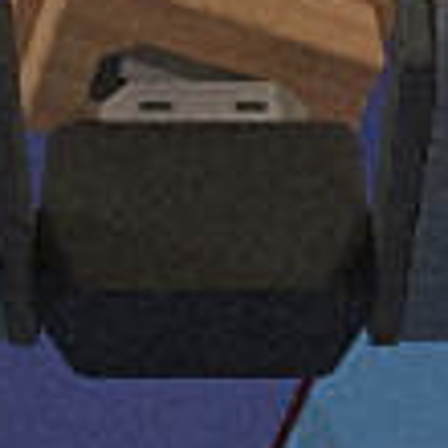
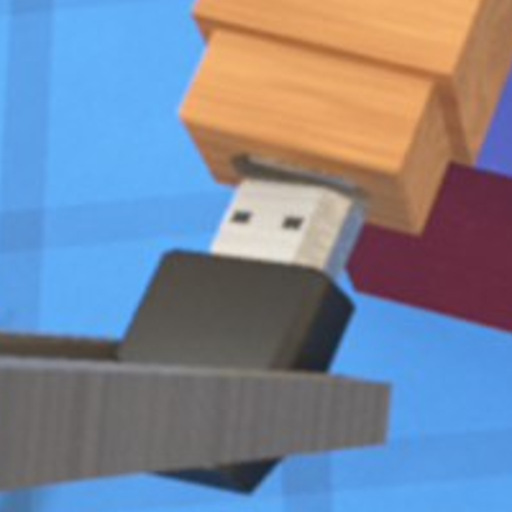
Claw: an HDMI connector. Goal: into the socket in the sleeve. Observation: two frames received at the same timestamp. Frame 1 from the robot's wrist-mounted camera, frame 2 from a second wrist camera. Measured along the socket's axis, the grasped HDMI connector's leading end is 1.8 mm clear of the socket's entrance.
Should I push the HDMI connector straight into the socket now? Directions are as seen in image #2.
No. Twist the HDMI connector 19.7° clockwise, as seen from its back end. Then push it straight in.
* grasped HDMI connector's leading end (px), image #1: (203, 110)
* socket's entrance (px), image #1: (199, 97)
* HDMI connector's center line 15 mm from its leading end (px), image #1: (203, 214)
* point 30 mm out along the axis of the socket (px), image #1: (211, 327)
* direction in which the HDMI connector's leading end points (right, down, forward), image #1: [0.00, -0.53, 0.85]
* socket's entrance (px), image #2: (300, 178)
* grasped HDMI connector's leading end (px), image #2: (296, 195)
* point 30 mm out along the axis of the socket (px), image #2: (182, 460)
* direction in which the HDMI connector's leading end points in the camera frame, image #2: [0.32, -0.89, 0.33]
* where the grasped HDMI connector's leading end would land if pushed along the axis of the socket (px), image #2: (303, 179)
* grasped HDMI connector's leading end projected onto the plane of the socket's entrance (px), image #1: (203, 98)

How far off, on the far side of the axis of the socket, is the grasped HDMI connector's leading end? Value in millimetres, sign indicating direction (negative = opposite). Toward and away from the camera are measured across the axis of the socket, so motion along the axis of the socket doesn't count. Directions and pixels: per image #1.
0.1
